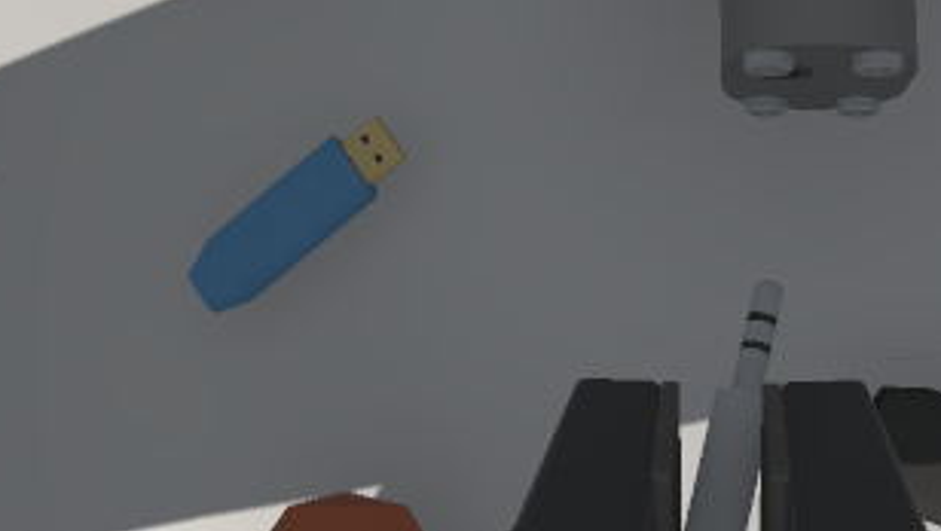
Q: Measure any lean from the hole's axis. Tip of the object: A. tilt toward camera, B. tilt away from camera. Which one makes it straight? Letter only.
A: A
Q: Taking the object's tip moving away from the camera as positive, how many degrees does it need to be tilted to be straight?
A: -17.3°
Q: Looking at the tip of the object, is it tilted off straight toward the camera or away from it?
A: Away
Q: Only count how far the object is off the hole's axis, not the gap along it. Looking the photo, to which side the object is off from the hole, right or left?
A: Left
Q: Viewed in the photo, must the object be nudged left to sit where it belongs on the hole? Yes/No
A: No
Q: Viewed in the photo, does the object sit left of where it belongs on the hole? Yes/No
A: Yes
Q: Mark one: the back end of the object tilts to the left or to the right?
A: left
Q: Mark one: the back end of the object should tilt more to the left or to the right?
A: right
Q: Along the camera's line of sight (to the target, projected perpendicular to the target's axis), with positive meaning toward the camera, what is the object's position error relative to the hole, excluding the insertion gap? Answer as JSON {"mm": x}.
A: {"mm": -4}
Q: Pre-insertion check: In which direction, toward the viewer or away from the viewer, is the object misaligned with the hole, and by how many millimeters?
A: Away from the viewer, 4 mm
